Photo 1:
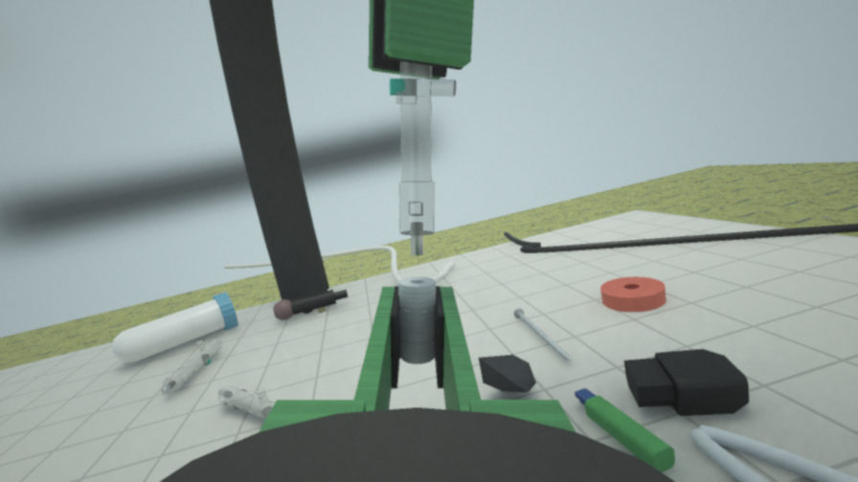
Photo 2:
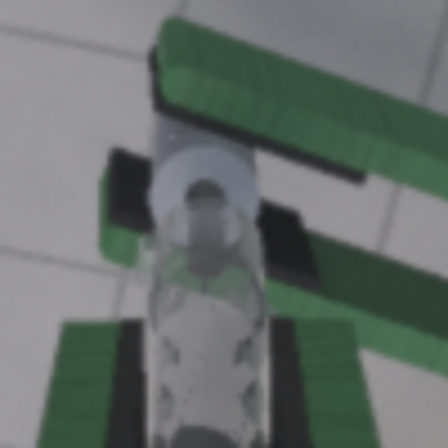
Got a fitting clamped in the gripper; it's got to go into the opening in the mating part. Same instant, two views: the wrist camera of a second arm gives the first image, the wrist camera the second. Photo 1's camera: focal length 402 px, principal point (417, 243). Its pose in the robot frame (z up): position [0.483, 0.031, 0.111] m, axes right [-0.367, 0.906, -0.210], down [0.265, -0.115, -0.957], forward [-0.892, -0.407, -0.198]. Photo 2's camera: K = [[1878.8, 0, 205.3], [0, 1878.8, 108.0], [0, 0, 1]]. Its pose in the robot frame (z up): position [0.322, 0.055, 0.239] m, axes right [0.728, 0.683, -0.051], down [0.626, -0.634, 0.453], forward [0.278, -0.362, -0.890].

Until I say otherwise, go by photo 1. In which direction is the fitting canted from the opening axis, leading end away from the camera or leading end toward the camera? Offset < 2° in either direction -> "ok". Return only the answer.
ok

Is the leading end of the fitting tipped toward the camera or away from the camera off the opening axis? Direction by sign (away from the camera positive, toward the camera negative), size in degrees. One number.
0

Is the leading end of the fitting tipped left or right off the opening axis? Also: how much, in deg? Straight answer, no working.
0°
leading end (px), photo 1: (417, 254)
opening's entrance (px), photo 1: (417, 281)
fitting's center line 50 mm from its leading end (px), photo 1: (415, 74)
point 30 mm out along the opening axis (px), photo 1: (416, 179)
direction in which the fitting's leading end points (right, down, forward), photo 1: [0.01, 0.98, 0.18]
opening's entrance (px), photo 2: (205, 199)
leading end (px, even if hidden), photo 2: (206, 226)
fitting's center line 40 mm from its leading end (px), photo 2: (207, 400)
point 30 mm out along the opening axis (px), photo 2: (206, 310)
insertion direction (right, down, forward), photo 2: [0.00, -0.27, 0.96]
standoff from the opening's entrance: 8 mm
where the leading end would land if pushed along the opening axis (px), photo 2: (205, 199)
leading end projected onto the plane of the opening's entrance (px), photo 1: (417, 281)
